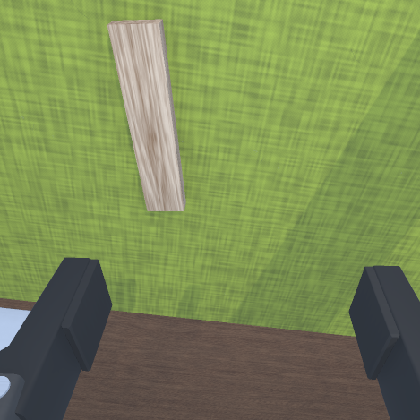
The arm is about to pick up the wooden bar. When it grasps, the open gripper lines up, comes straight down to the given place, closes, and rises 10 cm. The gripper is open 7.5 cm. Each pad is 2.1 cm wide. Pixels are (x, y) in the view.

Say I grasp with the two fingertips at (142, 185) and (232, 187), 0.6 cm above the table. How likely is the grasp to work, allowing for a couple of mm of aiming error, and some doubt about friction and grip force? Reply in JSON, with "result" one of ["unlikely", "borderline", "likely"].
{"result": "borderline"}
